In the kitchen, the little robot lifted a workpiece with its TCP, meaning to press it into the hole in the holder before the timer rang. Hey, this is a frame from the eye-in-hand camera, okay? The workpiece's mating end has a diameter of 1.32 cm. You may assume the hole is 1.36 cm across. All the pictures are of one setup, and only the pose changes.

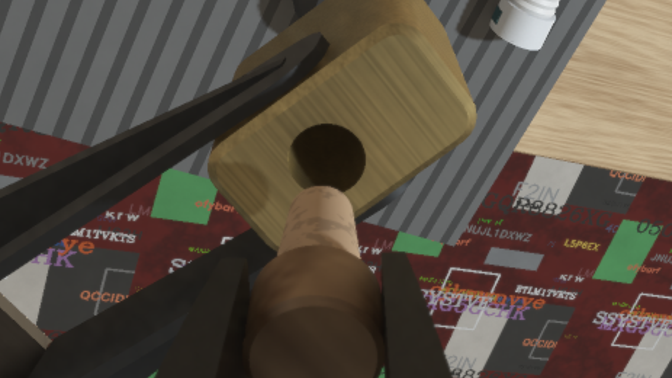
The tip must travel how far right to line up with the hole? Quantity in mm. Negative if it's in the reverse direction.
0.8
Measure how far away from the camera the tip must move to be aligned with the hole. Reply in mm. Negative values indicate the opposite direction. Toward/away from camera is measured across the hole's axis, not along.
-5.1
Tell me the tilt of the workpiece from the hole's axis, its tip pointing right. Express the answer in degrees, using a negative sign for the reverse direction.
1
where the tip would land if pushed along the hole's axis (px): (321, 186)
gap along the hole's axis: 11.7 mm

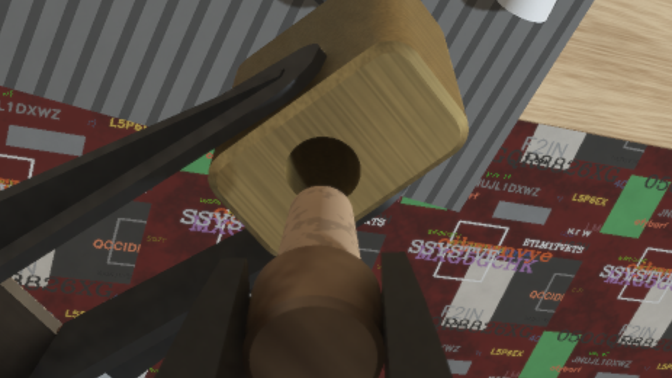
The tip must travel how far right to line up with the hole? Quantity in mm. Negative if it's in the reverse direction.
0.0
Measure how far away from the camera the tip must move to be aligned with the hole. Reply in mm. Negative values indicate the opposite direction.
0.0
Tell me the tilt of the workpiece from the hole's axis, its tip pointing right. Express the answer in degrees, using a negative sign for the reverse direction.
0
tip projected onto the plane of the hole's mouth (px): (323, 171)
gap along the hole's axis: 16.9 mm

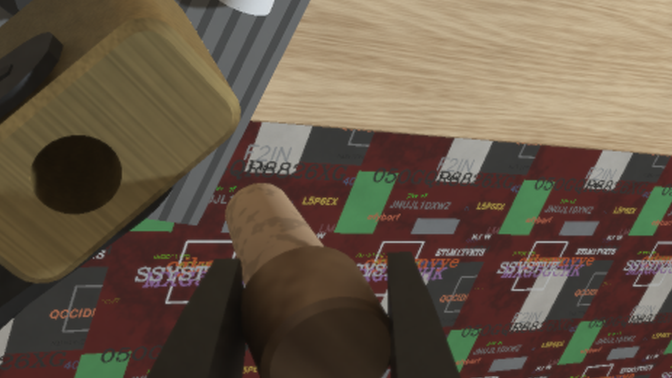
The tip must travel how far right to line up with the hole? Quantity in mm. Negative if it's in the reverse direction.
-24.2
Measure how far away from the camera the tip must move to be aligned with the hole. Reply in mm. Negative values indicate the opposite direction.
-12.9
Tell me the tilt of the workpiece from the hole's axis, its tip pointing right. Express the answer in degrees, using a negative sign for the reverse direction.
0
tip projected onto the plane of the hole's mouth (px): (247, 192)
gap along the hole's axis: 7.8 mm

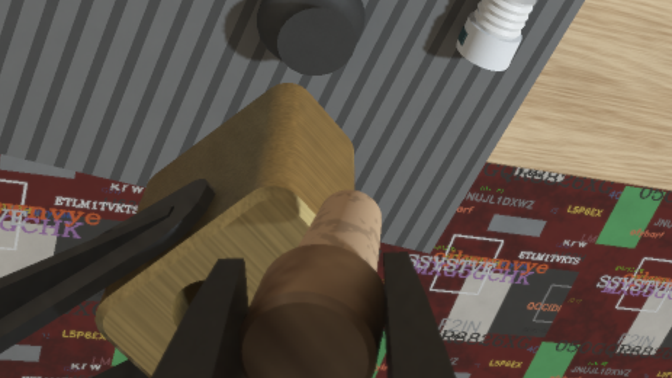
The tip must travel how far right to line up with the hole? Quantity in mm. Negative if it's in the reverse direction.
-21.9
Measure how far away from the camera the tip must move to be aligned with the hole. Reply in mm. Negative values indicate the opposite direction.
26.9
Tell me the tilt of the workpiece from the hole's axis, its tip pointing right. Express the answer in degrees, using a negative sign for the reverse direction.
8
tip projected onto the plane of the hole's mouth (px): (350, 192)
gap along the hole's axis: 9.6 mm

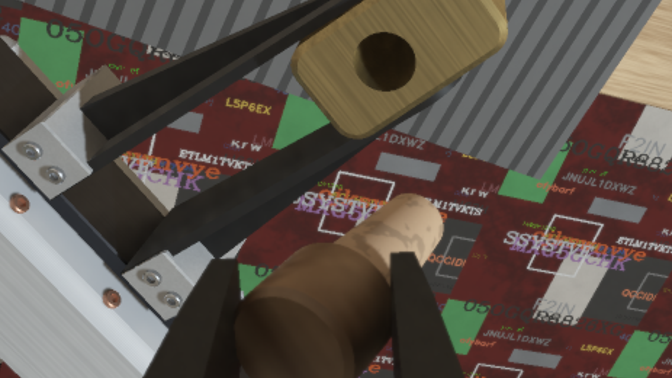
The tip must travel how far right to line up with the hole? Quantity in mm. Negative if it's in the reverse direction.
-10.7
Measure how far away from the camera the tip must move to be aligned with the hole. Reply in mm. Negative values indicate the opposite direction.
-5.0
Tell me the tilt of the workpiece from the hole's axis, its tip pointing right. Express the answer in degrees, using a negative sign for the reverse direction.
20
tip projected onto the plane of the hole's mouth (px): (429, 92)
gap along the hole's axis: 61.3 mm

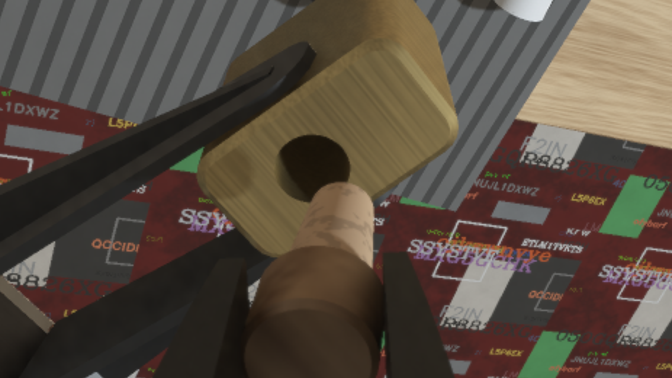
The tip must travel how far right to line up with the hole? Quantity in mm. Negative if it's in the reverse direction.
-5.4
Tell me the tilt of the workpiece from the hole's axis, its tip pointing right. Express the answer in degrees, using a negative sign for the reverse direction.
6
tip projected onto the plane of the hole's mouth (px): (342, 167)
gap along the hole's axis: 16.7 mm

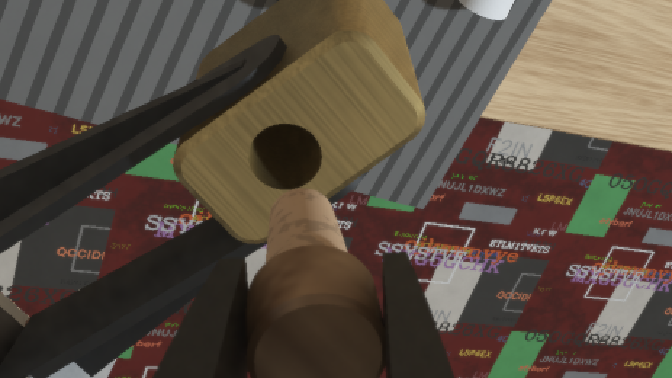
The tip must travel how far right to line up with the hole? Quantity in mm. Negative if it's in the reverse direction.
-3.1
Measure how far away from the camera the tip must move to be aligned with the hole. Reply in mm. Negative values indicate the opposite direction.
0.4
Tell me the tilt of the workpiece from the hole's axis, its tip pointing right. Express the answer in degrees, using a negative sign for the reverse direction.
-3
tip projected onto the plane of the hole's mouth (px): (302, 155)
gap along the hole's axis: 25.1 mm

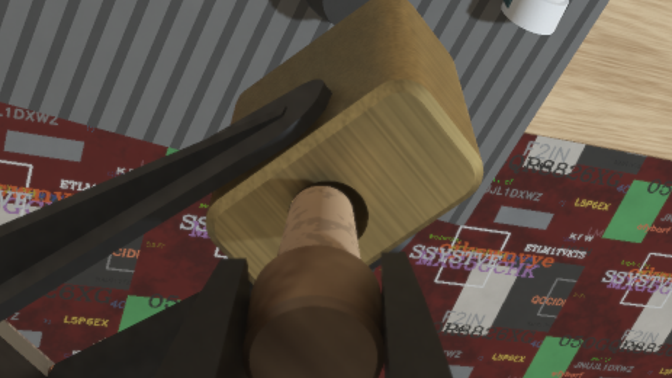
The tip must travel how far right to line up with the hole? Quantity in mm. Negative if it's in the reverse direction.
1.2
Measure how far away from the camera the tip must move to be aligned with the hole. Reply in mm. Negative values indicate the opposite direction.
1.9
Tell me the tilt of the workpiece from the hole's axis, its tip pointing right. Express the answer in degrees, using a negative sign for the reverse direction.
0
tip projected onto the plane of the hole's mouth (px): (321, 206)
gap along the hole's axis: 2.8 mm
